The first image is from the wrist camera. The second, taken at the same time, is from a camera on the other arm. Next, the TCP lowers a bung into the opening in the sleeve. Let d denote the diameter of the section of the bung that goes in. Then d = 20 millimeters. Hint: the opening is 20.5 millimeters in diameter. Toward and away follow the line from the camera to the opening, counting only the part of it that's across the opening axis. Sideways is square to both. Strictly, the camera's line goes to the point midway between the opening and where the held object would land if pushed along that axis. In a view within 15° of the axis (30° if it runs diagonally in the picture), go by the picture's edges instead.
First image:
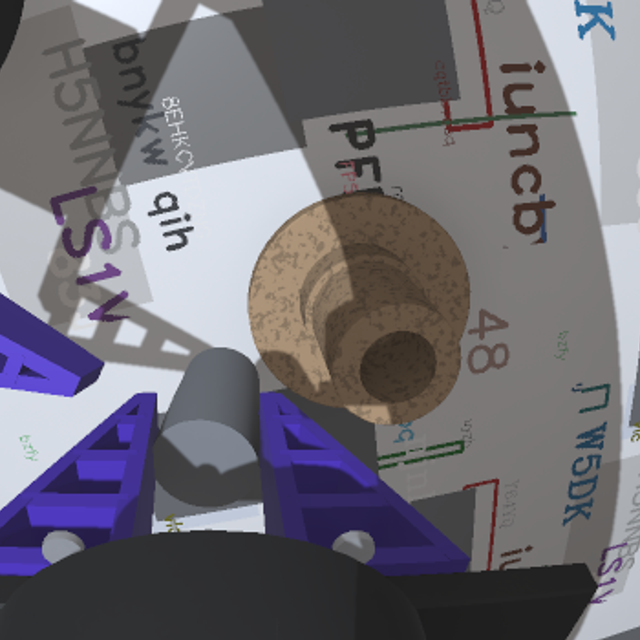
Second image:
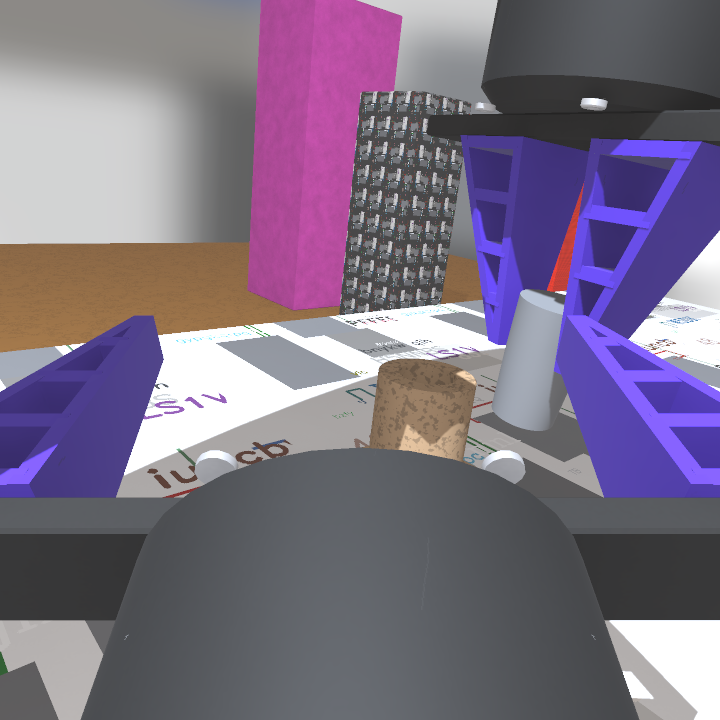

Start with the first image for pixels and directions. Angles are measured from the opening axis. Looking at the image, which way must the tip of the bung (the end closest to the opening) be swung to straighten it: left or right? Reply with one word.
left

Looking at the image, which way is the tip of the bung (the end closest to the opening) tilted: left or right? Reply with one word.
right

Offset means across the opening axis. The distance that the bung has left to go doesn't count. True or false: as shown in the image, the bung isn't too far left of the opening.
False

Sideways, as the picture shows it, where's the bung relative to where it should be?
Too far left

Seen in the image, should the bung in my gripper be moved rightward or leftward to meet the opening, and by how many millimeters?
Rightward, 42 mm
